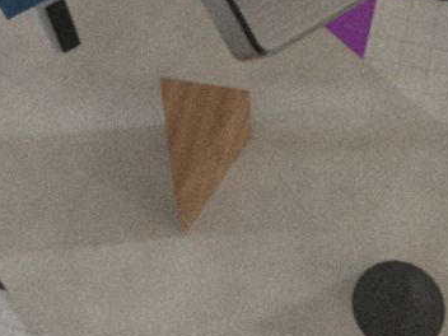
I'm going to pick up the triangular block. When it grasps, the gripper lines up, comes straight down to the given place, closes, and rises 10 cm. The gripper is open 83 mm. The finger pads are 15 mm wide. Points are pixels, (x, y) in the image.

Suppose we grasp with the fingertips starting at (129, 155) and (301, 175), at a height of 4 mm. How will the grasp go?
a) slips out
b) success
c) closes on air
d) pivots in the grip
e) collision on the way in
b
